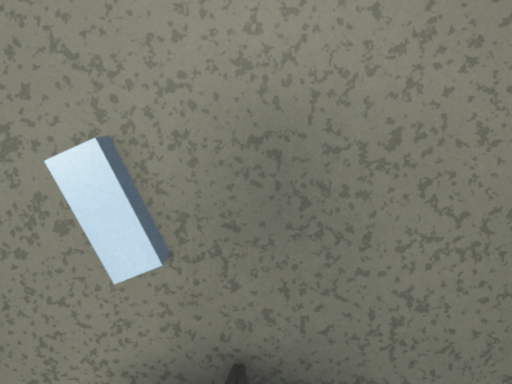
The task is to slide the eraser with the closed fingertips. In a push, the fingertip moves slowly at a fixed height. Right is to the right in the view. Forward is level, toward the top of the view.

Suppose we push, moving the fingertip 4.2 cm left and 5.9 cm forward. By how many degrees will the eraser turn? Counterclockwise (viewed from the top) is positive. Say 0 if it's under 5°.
0
